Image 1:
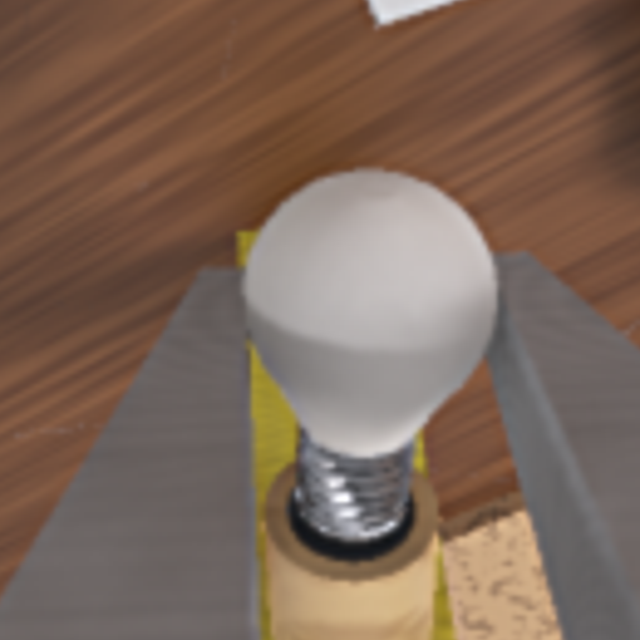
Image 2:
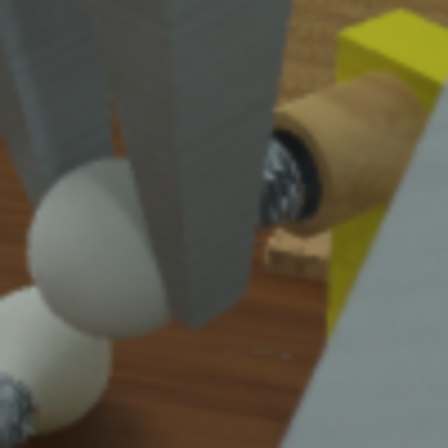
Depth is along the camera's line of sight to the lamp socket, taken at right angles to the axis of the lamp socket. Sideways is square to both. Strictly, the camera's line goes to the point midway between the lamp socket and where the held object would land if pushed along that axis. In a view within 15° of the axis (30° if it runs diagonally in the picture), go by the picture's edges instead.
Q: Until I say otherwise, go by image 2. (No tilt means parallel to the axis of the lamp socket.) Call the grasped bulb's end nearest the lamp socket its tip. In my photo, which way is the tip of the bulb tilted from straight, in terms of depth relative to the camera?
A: Toward the camera
